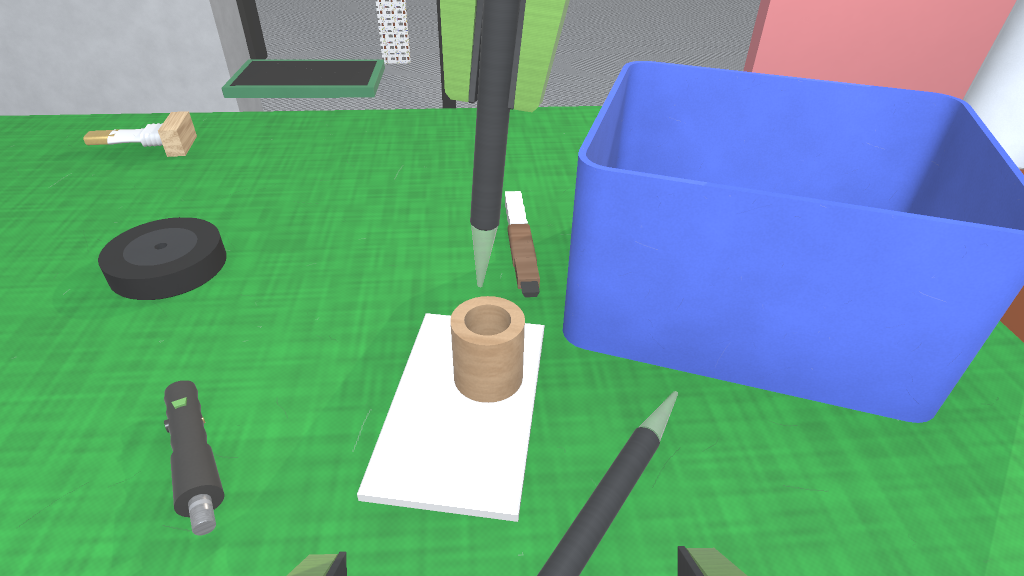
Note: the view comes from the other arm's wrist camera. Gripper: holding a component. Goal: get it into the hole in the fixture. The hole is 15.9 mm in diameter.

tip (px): [479, 285]
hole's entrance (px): [487, 319]
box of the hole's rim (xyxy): [464, 304, 511, 335]
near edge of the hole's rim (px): [488, 335]
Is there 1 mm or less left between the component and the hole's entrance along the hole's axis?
no
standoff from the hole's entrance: 10.3 mm
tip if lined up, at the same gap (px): [487, 295]
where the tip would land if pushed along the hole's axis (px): [480, 309]
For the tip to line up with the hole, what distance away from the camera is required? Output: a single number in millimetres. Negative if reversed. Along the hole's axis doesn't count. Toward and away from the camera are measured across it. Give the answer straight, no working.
-5.5
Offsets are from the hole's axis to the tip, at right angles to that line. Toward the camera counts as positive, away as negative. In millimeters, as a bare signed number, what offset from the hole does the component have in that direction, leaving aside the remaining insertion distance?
-5.5
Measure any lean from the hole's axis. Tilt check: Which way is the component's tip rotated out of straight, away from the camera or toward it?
The tip is rotated 2° toward the camera.
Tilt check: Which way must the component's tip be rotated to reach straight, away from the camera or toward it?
The tip must be rotated 2° away from the camera.
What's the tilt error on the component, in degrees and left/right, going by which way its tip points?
5° left
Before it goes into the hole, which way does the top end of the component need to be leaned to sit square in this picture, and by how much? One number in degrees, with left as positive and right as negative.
5°
